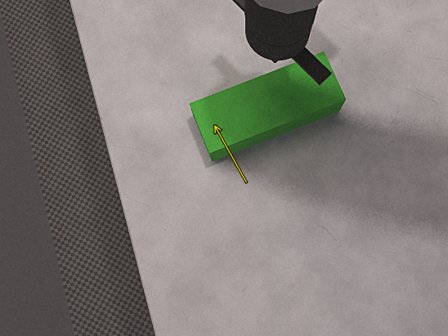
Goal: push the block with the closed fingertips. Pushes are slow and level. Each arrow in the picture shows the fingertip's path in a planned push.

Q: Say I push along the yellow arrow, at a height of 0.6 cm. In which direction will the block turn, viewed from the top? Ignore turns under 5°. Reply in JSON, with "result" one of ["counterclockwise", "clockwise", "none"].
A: {"result": "clockwise"}
